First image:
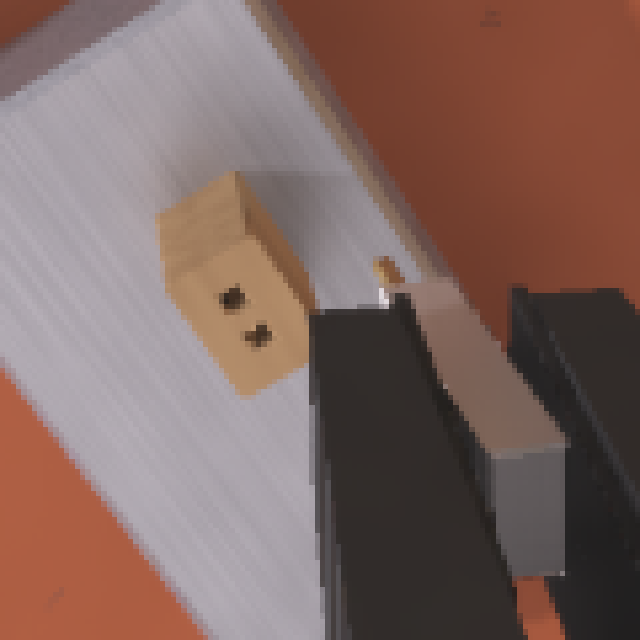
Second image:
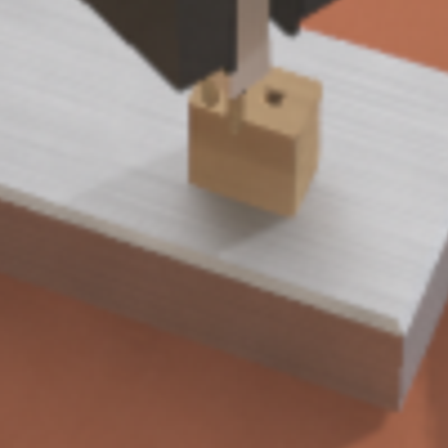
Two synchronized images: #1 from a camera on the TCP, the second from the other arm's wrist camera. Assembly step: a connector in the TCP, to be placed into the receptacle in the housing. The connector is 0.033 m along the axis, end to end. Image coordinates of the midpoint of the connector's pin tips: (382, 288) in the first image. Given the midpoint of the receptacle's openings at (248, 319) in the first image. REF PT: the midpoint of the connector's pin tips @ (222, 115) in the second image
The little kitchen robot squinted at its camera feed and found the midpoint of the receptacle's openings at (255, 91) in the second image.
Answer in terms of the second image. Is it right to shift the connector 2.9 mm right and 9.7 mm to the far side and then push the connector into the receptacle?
Not yet. Tilt the connector's back end 7° to the far side, pivoting on its leading end. Roll it 29° counterclockwise, as seen from its back end. Then make that move, and slide it straight in.
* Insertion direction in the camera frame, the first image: [-0.05, -0.41, 0.91]
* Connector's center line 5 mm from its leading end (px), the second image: (222, 83)
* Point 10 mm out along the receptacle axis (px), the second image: (256, 19)
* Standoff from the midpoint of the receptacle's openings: 7.8 mm
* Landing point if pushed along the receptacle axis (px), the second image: (222, 170)
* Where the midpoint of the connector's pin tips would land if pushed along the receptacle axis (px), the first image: (366, 240)
